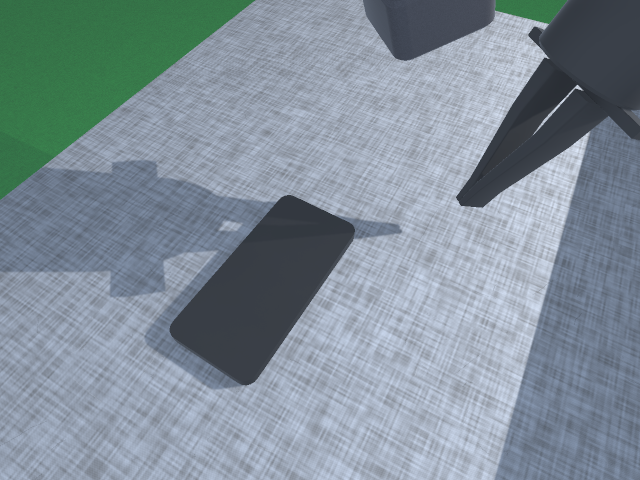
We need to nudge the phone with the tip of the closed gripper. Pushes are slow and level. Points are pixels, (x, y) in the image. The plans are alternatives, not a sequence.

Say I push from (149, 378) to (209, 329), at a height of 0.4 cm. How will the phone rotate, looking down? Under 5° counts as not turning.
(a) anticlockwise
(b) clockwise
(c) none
c

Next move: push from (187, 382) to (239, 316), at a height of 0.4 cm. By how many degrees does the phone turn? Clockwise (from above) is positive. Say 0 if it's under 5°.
0
